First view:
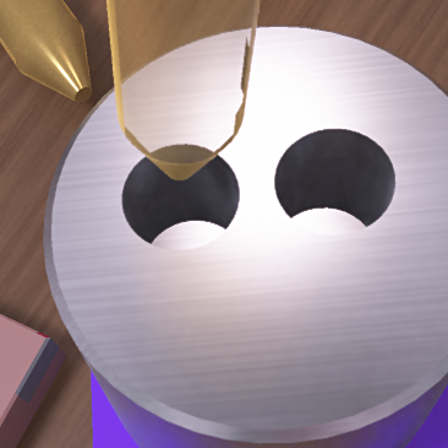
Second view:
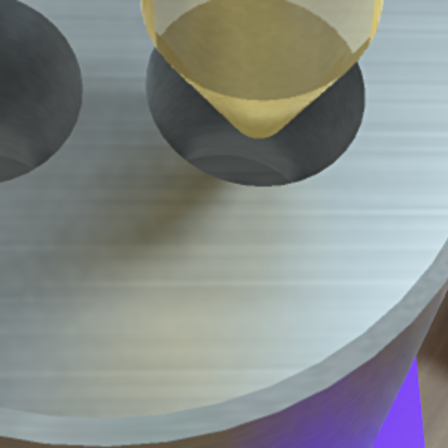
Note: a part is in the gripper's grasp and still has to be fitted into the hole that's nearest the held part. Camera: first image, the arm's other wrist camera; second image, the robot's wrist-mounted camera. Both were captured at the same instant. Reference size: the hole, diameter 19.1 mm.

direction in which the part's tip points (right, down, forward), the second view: [-0.01, 0.32, 0.95]
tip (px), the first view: (179, 167)
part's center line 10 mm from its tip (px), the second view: (260, 45)
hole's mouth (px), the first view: (180, 196)
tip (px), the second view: (258, 114)
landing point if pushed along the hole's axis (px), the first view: (180, 174)
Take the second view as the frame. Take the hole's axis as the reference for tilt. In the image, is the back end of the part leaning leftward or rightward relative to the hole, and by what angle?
Leftward, 6°
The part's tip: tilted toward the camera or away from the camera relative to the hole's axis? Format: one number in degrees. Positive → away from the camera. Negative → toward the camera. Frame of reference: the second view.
1
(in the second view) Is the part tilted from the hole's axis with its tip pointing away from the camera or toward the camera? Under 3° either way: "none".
none
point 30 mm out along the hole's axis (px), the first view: (159, 81)
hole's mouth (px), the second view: (256, 88)
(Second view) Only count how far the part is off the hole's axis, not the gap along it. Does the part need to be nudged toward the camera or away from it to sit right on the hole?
Away from it
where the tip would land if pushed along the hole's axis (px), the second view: (256, 127)
